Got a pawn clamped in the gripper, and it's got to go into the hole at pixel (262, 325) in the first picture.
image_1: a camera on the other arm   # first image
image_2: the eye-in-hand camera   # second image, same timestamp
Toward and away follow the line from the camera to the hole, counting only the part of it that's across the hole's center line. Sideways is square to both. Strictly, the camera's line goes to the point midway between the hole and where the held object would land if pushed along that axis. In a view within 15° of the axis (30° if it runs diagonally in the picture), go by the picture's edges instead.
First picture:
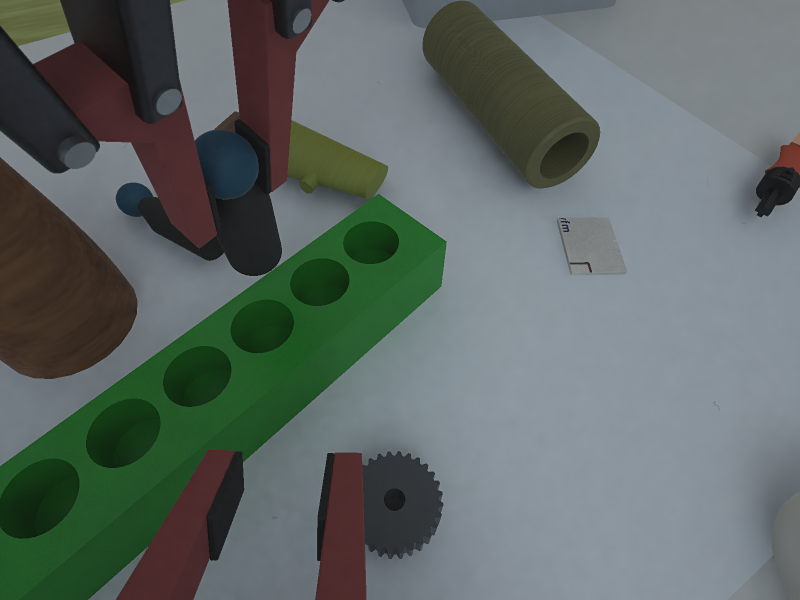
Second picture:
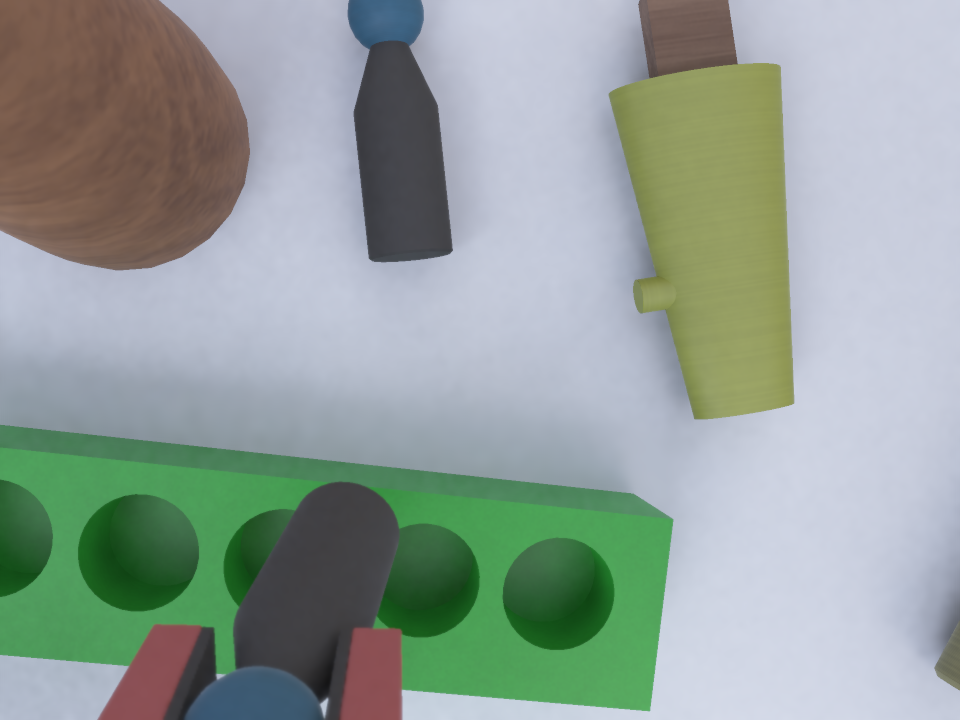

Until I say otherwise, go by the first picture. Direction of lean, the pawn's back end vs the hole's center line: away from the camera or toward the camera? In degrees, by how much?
17° toward
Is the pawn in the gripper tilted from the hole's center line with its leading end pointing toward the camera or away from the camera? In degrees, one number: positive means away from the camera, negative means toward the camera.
17
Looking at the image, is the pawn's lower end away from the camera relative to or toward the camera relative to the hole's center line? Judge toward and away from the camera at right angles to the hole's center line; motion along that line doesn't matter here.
Away
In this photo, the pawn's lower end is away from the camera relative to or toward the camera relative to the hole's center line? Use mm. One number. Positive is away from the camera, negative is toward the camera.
15
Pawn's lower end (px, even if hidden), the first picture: [254, 251]
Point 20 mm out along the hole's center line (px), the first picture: [247, 291]
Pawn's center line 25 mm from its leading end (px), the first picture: [241, 215]
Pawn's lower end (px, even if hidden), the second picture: [346, 530]
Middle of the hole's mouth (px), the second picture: [282, 567]
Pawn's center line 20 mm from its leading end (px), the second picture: [317, 595]
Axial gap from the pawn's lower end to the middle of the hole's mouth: 19 mm
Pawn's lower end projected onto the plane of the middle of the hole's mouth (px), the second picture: [353, 508]
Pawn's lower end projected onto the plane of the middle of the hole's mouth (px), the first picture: [267, 285]
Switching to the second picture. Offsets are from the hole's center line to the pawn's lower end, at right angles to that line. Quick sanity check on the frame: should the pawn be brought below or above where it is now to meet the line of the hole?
Below
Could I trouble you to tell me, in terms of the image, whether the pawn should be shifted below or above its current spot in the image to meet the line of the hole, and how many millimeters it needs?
Below, 10 mm
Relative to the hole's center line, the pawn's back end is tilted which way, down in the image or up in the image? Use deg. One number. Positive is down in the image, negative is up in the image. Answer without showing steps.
15
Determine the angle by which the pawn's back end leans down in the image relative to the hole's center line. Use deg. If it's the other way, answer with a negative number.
15
